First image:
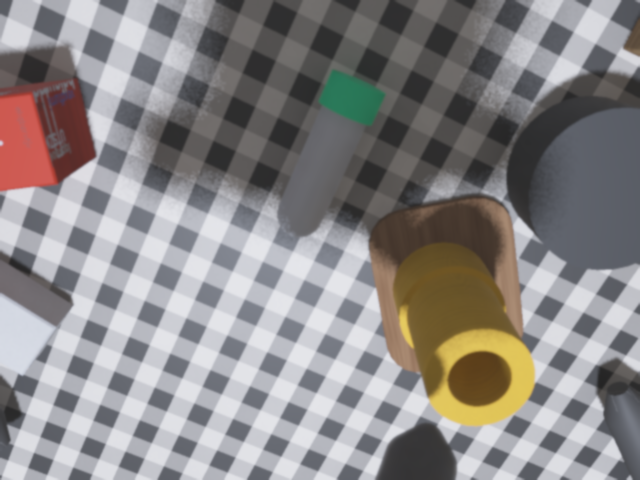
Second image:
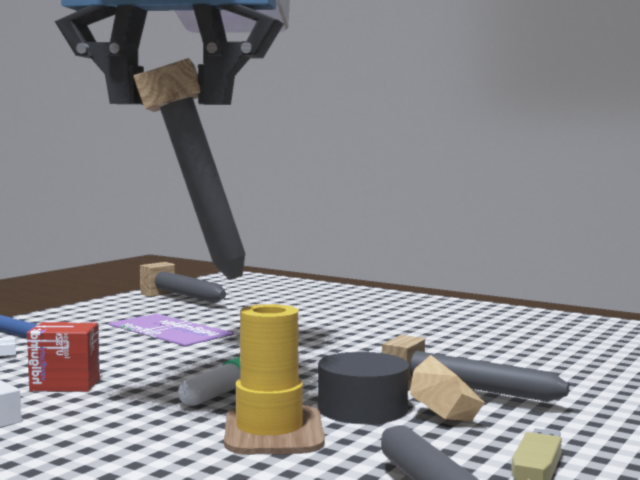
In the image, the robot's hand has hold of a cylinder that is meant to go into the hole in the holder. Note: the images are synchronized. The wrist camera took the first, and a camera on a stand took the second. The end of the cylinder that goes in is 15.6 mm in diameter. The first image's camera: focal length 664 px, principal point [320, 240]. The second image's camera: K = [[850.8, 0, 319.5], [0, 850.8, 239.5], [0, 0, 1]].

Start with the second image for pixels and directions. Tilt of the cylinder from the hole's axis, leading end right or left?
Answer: Right
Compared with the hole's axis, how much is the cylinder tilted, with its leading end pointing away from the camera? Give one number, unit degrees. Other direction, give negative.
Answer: -3
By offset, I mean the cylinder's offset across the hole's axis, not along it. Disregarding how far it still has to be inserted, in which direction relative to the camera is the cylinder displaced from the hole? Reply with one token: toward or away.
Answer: toward
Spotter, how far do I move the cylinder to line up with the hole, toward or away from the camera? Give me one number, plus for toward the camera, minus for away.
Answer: -1.8 mm
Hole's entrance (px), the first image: [479, 379]
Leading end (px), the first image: [428, 435]
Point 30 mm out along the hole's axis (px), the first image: [513, 458]
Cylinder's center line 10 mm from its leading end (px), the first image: [420, 463]
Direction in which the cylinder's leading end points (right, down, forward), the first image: [0.32, -0.34, 0.88]
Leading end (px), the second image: [235, 277]
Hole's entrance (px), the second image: [269, 310]
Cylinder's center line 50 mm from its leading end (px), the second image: [200, 173]
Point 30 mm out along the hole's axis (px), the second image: [269, 246]
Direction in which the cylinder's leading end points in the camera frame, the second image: [0.31, 0.94, 0.11]
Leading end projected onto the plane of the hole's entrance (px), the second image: [236, 311]
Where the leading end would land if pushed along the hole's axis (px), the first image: [418, 396]
